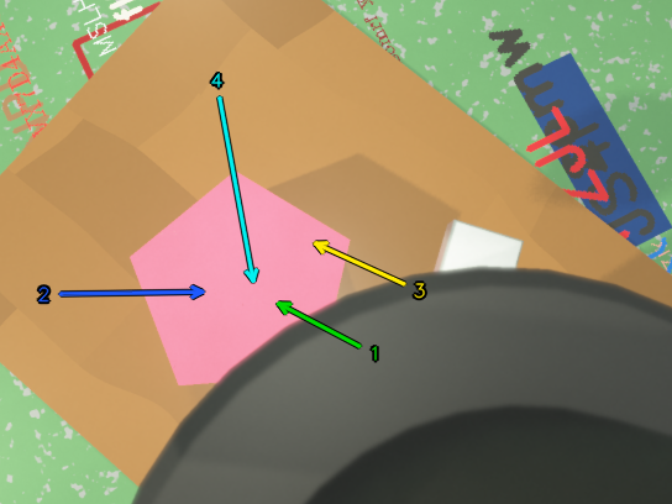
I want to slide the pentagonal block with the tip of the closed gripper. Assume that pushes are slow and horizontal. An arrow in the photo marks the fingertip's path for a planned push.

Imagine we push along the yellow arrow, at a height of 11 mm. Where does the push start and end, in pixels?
From (403, 283) to (315, 243)

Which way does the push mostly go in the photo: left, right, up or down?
left

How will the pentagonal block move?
It slides, and turns counterclockwise by about 15° (seen from above).
